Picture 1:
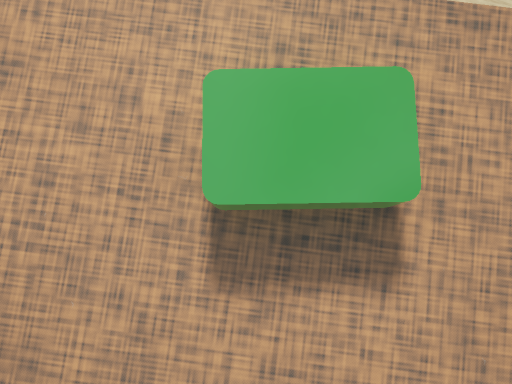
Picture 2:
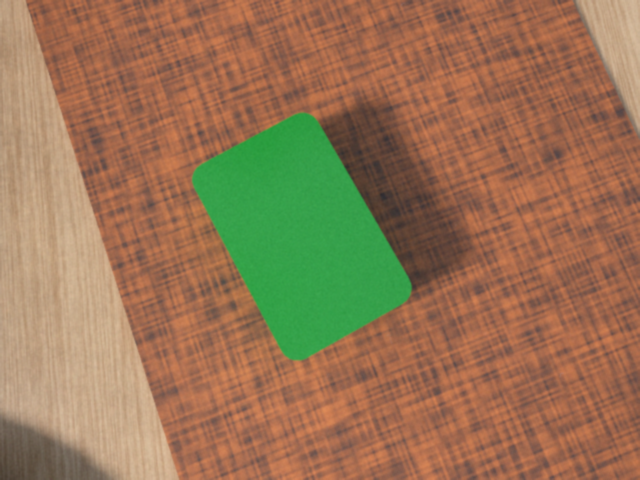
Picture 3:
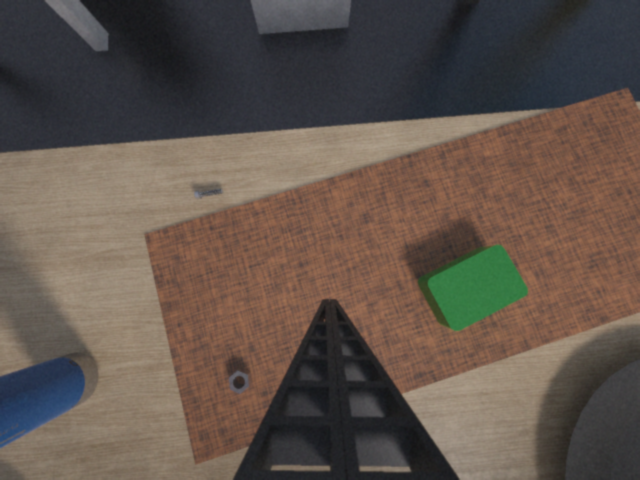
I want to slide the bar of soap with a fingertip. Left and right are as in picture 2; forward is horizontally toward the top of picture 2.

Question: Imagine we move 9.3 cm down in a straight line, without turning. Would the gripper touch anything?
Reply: No.
